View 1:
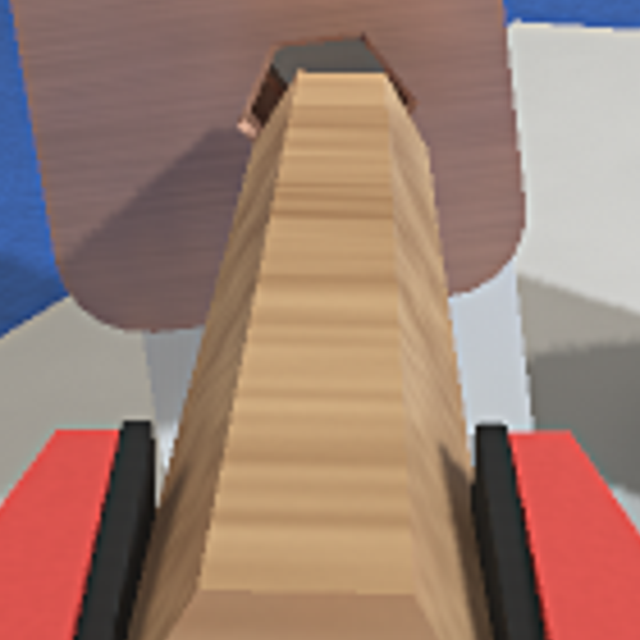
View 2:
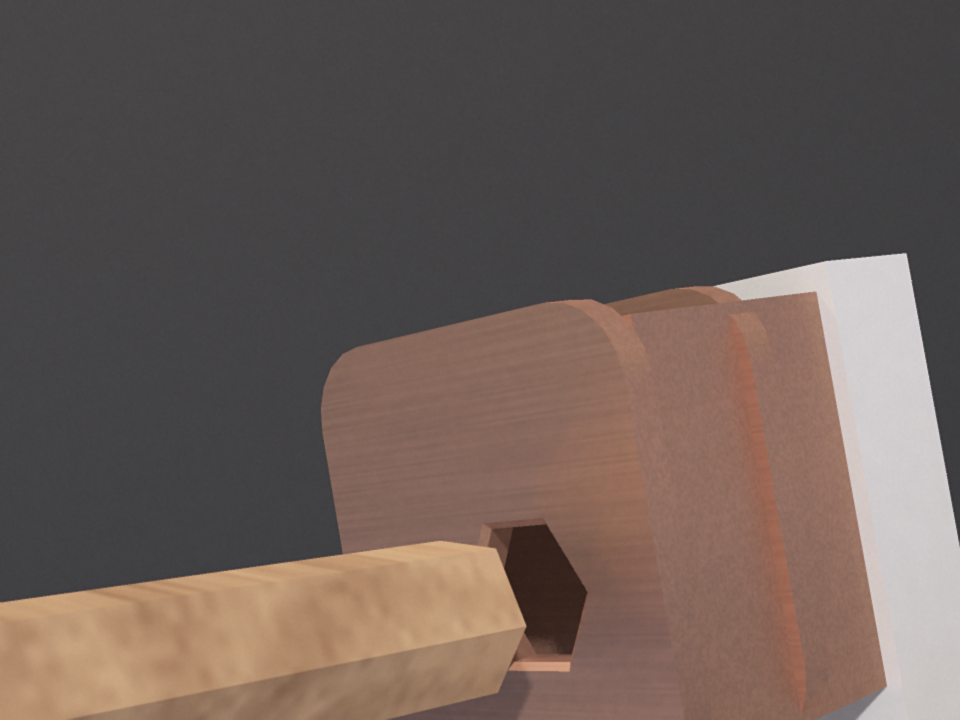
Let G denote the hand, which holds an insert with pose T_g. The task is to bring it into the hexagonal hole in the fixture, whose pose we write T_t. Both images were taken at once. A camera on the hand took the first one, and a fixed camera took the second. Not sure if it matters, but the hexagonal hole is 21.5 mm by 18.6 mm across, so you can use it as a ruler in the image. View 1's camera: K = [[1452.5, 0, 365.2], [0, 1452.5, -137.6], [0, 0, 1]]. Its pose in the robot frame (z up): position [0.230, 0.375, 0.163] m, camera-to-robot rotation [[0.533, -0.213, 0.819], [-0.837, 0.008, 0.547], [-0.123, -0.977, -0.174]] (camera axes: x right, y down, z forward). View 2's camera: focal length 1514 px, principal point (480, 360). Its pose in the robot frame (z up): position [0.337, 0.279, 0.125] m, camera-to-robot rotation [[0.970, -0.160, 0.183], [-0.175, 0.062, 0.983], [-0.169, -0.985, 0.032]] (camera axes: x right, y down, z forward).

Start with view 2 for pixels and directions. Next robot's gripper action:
Swing the insert's rear end 4° toward the bottom of the picture, pivoting on its tip. Turn it 8° anticlockwise, as seen from its rear end. Move the insert 2 mm away from the viewer. Then slide it straight in.
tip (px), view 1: (340, 146)
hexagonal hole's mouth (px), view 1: (327, 113)
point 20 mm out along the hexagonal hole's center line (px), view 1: (325, 172)
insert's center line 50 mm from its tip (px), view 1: (330, 312)
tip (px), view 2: (468, 615)
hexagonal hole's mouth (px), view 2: (524, 595)
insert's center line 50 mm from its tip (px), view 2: (125, 680)
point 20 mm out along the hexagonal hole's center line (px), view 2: (415, 628)
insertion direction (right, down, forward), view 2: [0.72, -0.10, 0.69]
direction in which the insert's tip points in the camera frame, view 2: [0.73, -0.02, 0.68]
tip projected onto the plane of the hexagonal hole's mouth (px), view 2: (534, 595)
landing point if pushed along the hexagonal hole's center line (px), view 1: (340, 112)

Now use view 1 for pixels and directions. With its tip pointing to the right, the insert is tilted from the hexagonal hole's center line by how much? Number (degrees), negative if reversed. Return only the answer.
1

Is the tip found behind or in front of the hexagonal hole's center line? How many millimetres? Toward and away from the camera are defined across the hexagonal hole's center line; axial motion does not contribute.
0 mm

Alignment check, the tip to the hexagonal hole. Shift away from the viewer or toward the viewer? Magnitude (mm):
0 mm
